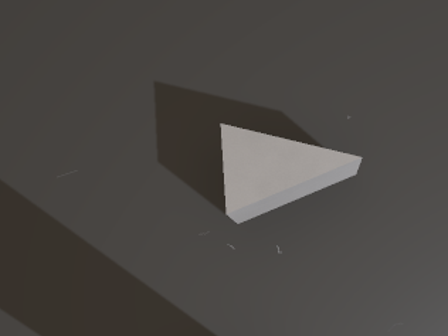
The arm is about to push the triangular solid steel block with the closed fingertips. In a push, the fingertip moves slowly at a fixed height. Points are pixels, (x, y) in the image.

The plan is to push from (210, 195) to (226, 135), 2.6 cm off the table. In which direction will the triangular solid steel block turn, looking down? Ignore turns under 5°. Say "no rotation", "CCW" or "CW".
CW

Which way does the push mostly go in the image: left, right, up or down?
up
